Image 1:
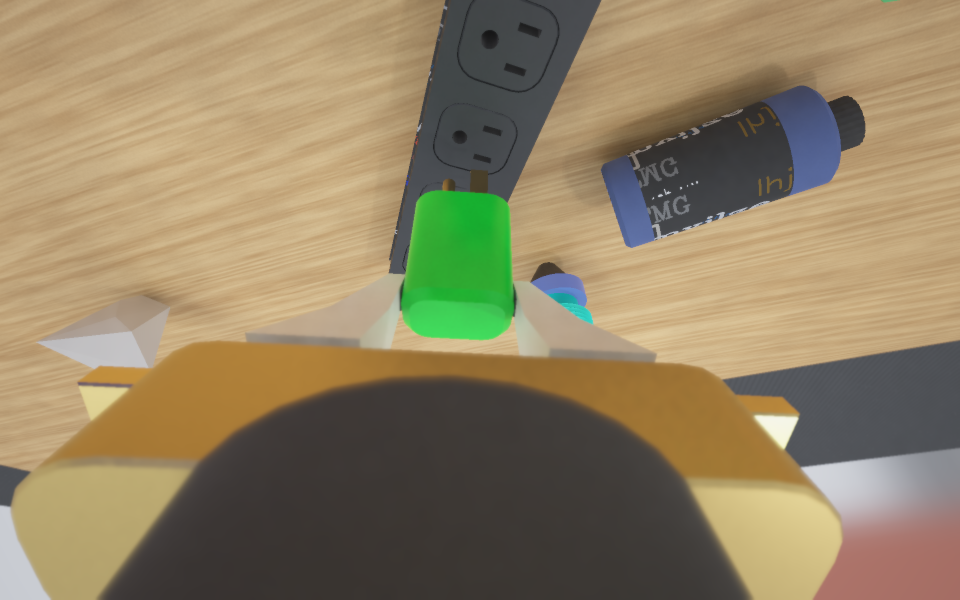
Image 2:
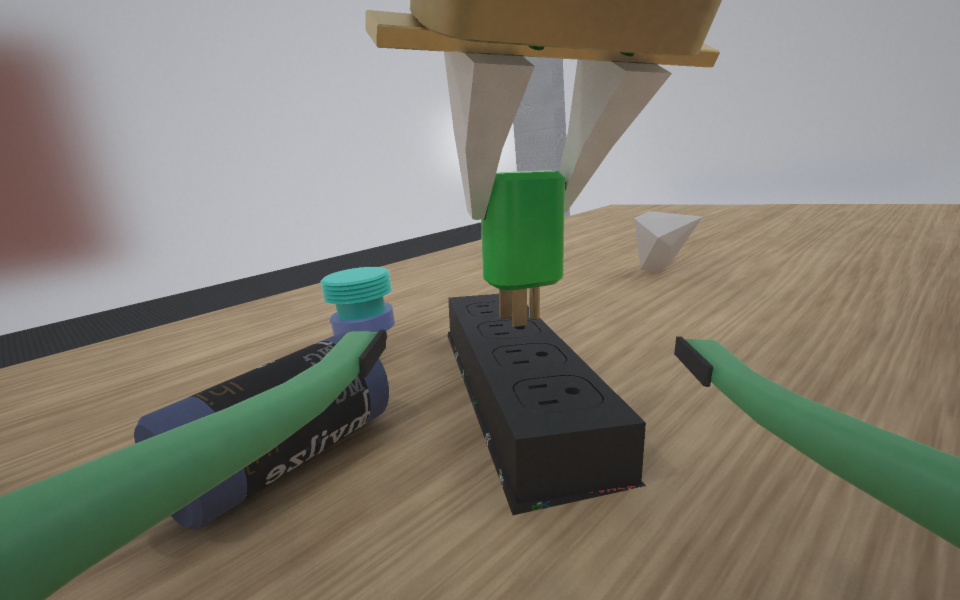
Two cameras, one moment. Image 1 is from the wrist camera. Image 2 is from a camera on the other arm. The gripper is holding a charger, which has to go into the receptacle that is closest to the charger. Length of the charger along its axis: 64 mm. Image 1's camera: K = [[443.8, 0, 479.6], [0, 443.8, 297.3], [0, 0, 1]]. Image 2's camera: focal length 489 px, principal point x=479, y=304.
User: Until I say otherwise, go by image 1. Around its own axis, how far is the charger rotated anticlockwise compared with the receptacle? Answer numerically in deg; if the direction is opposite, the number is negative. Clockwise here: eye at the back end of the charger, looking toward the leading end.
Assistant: 13
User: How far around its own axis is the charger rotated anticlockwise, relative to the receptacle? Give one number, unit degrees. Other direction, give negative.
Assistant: 13
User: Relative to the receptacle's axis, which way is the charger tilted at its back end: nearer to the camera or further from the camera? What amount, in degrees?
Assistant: 0°
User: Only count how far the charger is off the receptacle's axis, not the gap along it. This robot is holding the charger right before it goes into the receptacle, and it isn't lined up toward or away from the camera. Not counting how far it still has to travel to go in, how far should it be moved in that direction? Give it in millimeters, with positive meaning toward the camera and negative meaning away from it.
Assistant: +10.4 mm
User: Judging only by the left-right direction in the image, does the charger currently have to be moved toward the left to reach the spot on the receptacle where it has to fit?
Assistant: No
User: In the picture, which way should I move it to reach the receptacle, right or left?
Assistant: right
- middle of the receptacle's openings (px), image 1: x=474, y=141
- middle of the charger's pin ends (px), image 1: x=464, y=183
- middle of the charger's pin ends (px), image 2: x=523, y=320
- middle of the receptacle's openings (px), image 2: x=528, y=355
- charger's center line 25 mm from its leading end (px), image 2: x=522, y=265
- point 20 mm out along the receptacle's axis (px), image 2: x=528, y=311
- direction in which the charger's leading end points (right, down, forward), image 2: [0.03, 0.96, 0.28]
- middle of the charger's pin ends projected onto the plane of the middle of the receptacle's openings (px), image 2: x=523, y=346
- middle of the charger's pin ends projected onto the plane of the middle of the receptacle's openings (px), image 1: x=465, y=164
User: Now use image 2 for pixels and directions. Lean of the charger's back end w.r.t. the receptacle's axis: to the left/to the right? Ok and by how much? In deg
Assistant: 0°
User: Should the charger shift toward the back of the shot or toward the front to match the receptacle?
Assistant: Toward the front
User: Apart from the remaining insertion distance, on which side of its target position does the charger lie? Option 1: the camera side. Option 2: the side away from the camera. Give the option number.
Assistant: 2
